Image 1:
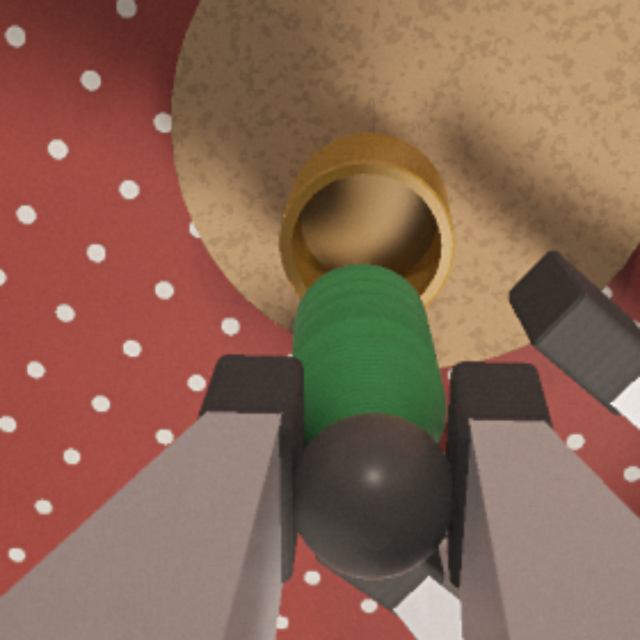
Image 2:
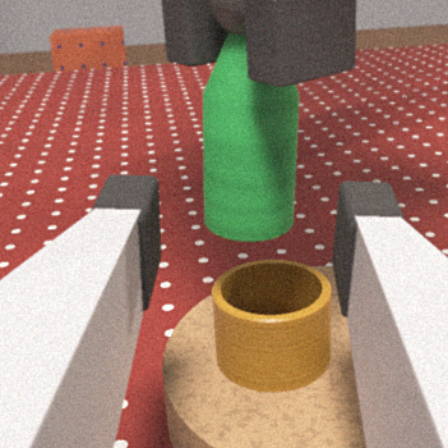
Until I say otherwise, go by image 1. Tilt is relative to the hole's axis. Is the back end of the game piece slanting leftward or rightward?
It slants rightward.
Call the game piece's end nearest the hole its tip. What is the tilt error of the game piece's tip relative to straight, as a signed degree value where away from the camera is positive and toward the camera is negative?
+2°
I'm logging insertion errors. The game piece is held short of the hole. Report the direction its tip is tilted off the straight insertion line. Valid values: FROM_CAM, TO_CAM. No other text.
FROM_CAM
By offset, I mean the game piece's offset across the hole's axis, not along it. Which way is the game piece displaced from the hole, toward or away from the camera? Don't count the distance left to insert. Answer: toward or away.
away
